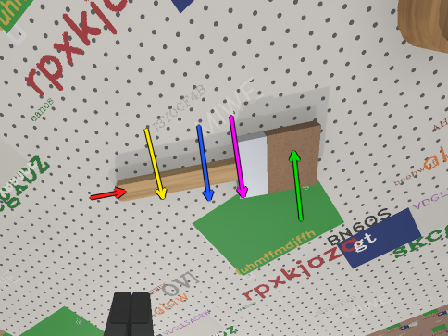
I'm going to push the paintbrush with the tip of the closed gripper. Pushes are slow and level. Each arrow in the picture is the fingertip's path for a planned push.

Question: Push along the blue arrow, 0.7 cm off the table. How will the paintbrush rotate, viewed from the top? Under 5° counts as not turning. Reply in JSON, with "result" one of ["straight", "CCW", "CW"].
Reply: {"result": "CCW"}
